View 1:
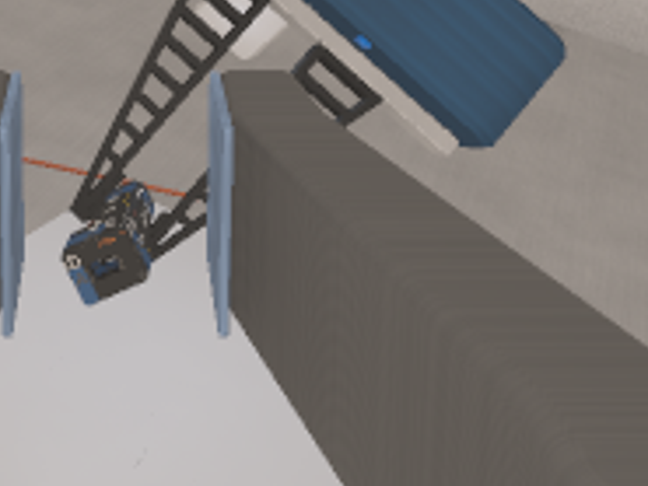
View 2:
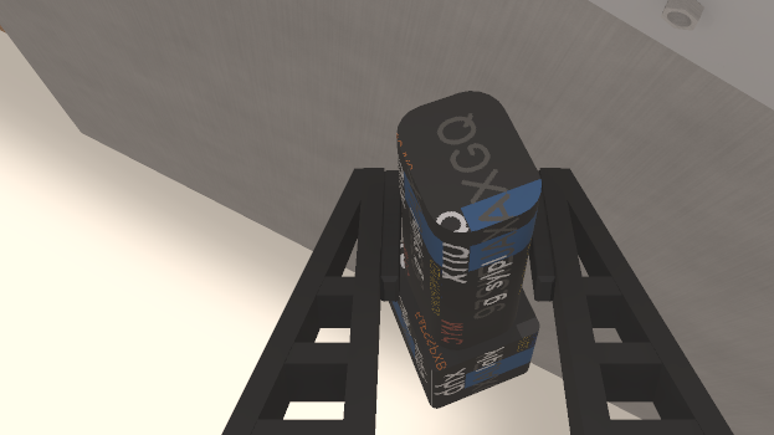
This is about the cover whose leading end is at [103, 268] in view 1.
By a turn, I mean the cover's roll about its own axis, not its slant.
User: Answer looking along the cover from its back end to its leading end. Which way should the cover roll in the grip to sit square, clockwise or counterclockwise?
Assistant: clockwise
